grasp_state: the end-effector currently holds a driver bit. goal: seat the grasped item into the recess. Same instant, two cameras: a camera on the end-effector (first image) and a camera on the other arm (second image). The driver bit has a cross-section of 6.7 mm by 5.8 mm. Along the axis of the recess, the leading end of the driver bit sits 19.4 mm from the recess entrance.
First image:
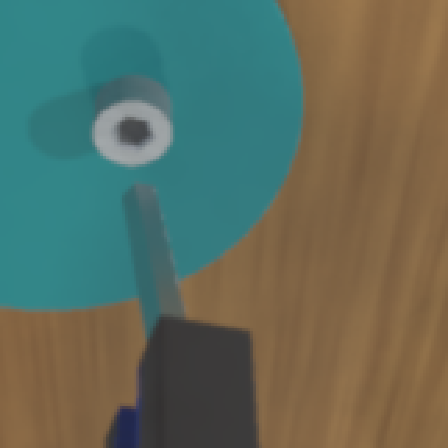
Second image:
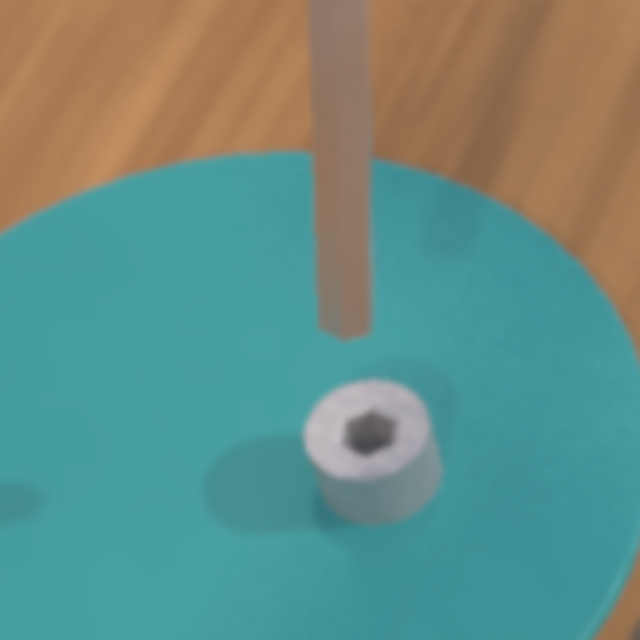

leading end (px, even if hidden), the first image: (140, 198)
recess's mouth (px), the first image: (132, 134)
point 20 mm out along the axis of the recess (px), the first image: (131, 201)
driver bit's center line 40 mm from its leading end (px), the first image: (163, 312)
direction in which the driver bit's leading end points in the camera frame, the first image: [-0.18, -0.54, 0.82]
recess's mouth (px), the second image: (366, 429)
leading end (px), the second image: (346, 325)
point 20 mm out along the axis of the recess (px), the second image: (332, 320)
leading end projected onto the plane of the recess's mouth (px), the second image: (379, 431)
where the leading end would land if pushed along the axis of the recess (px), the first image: (140, 133)
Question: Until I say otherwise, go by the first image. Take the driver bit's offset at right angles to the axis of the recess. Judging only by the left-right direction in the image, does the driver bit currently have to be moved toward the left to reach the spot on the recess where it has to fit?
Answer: Yes
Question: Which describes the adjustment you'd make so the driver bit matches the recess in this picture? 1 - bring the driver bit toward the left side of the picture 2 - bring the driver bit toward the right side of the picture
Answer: 1
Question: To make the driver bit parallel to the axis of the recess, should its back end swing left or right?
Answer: left
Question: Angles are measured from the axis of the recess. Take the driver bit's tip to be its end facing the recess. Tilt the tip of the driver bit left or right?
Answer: Right
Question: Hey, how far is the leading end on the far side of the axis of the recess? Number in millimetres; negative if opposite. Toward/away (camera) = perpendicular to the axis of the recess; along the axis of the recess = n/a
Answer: 0
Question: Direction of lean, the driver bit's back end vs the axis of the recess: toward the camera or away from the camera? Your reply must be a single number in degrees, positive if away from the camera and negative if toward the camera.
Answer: -15.3
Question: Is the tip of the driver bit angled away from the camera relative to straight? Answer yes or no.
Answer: yes
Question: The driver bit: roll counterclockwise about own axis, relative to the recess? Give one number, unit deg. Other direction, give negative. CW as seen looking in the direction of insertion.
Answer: 0.0
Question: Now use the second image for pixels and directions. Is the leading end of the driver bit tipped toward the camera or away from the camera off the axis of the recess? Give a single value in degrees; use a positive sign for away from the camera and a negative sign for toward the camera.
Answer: -9.8
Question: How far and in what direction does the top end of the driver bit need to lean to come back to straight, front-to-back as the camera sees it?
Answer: 9.8° toward the camera
